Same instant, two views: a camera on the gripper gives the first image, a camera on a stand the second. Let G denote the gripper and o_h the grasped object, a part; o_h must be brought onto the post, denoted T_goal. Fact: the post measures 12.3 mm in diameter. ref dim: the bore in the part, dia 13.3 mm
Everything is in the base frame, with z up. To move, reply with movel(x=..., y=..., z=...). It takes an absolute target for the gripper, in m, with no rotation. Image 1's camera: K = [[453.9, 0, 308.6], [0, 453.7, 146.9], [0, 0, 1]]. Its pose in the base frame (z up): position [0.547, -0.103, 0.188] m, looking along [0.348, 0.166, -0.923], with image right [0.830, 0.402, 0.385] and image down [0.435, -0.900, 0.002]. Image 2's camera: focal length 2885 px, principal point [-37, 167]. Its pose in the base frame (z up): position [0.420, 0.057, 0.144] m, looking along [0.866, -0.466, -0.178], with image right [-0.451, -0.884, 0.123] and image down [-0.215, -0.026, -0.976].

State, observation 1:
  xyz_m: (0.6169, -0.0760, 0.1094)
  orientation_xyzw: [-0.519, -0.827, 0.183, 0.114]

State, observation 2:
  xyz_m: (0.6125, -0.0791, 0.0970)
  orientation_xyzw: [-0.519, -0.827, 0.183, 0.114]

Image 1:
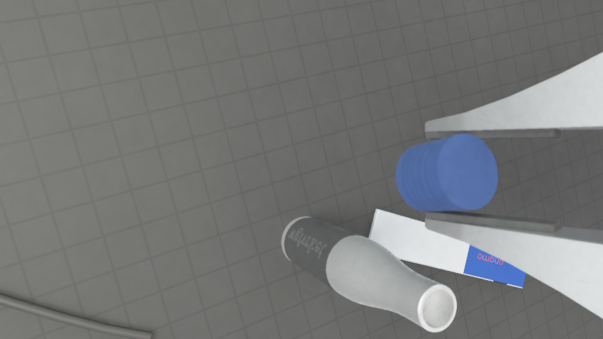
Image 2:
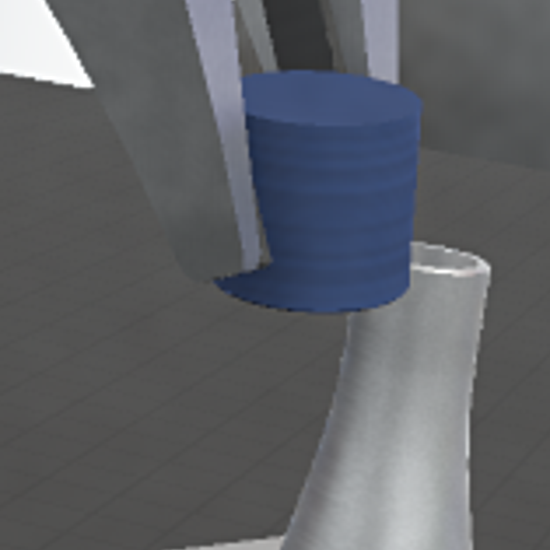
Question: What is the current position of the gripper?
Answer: (0.6125, -0.0791, 0.0970)
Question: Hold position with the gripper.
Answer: movel(x=0.6125, y=-0.0791, z=0.0970)
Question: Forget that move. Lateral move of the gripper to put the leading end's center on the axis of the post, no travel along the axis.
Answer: movel(x=0.6336, y=-0.1069, z=0.0970)
